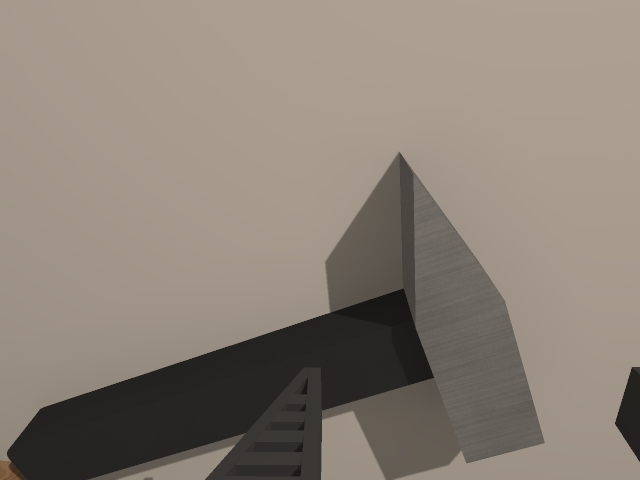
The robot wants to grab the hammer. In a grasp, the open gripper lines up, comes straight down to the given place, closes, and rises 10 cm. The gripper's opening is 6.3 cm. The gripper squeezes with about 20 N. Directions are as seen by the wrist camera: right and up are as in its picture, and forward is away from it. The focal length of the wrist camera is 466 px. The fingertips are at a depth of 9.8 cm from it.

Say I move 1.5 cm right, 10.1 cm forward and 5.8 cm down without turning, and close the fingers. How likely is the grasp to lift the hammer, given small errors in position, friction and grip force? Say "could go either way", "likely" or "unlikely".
unlikely

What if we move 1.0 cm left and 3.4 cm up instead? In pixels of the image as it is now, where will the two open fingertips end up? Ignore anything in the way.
(275, 233) and (575, 231)

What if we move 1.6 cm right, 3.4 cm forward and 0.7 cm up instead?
(375, 332) and (600, 332)

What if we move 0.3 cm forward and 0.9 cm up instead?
(321, 351) and (614, 351)

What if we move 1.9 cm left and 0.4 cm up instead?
(233, 377) and (533, 377)

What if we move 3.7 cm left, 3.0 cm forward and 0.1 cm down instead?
(186, 364) and (415, 364)

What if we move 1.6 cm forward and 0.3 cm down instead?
(321, 386) and (579, 386)
